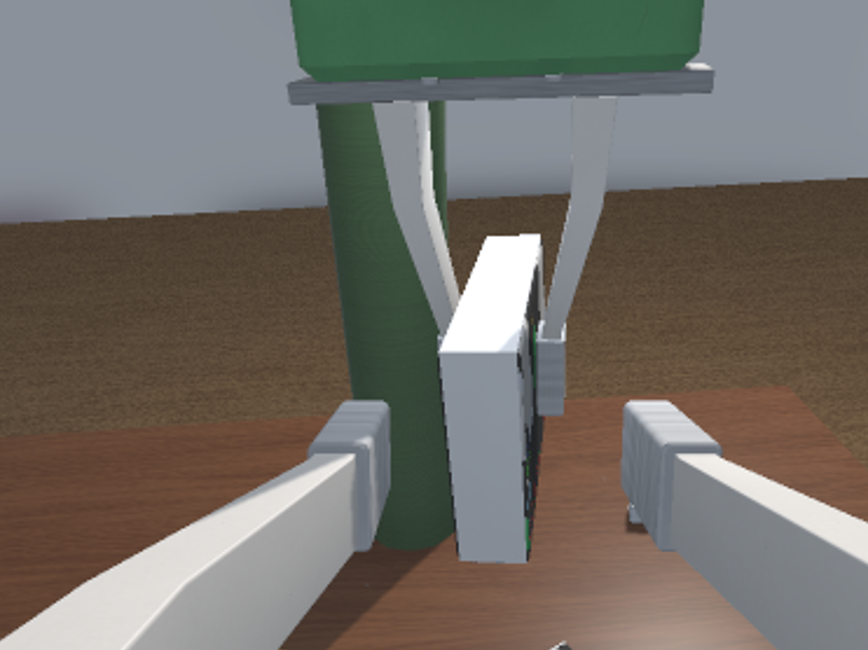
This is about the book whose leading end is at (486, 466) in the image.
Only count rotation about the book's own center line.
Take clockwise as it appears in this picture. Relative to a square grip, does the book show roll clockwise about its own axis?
no
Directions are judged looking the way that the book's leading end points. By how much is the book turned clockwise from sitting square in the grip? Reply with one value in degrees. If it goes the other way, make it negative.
2
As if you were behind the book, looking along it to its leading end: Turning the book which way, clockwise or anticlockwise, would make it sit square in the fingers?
anticlockwise
